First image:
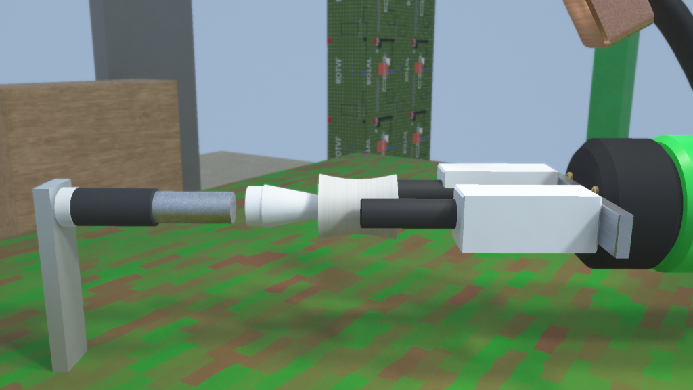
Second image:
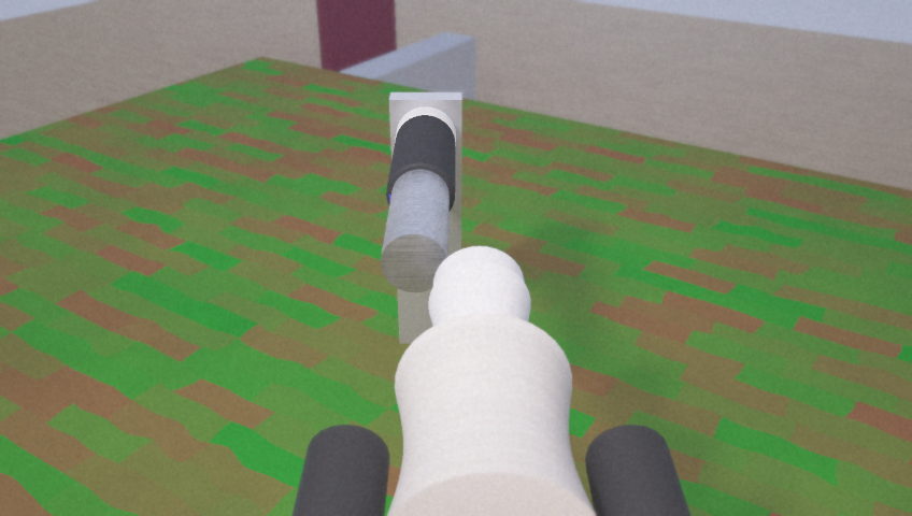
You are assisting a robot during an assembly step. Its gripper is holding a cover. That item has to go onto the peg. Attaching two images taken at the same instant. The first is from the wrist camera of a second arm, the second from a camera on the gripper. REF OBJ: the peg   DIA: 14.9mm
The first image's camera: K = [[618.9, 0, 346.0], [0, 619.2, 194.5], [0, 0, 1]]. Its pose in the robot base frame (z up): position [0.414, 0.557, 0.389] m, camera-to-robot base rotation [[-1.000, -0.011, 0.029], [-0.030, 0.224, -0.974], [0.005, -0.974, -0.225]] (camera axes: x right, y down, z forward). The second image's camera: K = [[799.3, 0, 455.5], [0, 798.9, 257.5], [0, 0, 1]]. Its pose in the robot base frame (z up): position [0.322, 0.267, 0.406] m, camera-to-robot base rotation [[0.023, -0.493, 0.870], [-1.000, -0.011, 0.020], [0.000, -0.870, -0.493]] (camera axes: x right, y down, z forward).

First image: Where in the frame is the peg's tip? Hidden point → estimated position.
[233, 207]

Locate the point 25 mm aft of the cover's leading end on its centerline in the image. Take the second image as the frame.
[482, 354]

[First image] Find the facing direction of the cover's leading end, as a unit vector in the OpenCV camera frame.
[-1.00, -0.01, 0.01]

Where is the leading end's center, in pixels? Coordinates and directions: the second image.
[478, 285]

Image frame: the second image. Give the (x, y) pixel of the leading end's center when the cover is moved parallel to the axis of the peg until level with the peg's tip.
[478, 274]

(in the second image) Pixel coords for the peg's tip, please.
[414, 264]

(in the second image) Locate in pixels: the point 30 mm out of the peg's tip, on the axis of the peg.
[406, 344]

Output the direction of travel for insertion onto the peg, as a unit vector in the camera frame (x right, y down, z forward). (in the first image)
[-1.00, -0.01, 0.01]

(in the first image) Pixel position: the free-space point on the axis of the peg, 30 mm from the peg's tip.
[297, 208]

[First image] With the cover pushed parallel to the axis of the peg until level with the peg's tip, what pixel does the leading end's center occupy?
[238, 206]

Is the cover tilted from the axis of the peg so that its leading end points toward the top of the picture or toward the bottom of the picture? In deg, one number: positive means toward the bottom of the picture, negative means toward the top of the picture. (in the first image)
0

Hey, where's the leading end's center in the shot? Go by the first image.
[248, 206]

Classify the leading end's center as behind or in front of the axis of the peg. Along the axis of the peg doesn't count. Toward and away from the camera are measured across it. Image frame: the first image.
behind

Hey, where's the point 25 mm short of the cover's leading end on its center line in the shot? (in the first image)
[299, 206]

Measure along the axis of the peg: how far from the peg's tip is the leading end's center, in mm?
4.6 mm

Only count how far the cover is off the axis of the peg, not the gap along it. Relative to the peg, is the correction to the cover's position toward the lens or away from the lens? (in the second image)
Toward the lens

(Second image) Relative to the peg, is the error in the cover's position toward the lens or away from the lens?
Away from the lens
